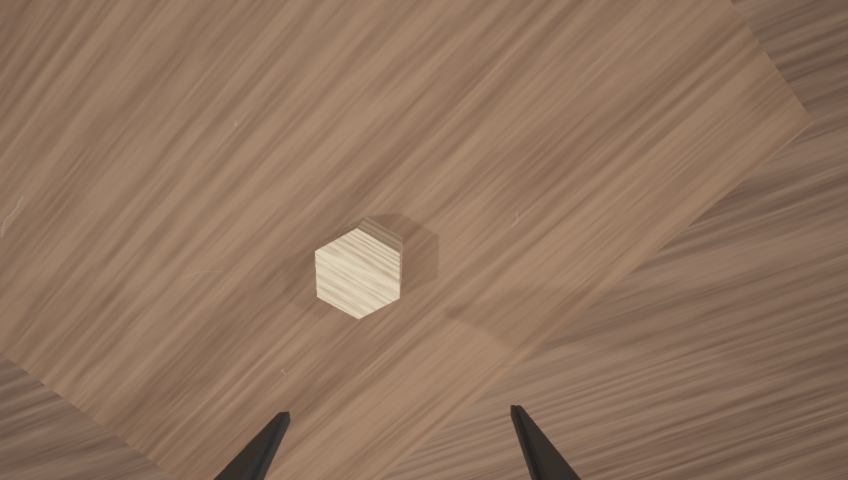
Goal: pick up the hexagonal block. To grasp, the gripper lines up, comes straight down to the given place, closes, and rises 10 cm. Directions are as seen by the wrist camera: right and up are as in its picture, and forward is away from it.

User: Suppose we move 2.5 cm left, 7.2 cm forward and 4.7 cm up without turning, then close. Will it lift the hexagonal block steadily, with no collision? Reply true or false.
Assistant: true

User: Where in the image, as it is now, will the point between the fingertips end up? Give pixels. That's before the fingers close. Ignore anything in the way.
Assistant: (363, 270)

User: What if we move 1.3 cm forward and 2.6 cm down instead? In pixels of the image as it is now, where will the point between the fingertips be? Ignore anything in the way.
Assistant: (402, 463)

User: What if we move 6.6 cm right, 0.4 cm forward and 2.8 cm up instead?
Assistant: (575, 333)

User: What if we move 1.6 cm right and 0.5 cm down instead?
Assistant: (443, 425)

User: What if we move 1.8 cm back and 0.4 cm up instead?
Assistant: (396, 426)
